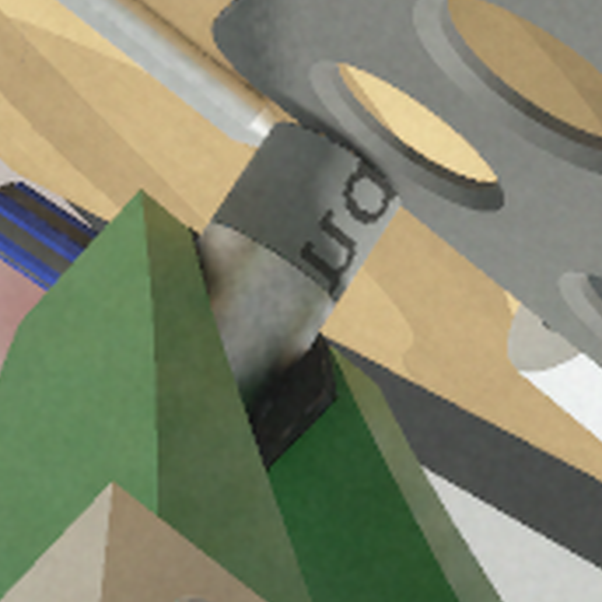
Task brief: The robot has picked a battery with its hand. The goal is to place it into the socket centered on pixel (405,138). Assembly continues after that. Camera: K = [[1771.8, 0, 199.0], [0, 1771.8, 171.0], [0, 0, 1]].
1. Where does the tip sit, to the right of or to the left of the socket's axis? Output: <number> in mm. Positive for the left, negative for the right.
+3.5
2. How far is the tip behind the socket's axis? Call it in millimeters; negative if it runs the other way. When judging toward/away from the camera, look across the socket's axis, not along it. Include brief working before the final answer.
Tip at (338, 162), socket at (405, 138)
Gap along the axis ≈ 0.6 mm
Pushed straight in, it lands at (342, 157)
Its miss has a component of 52.9 px away from the viewer
Scale that way ≈ 2.99 px/mm
Offset = 52.9 / 2.99 = 17.7 mm
Answer: +17.7
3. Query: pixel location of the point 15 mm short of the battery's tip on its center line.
(253, 292)
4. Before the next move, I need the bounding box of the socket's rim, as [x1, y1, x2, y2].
[323, 73, 490, 201]
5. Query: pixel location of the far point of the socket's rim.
(388, 159)
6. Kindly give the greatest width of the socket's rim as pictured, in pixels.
202 px
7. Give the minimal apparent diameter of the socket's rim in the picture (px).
58 px
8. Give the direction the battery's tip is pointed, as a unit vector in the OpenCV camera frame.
[0.55, -0.82, 0.18]
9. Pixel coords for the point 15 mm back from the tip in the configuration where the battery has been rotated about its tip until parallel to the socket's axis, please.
(245, 286)
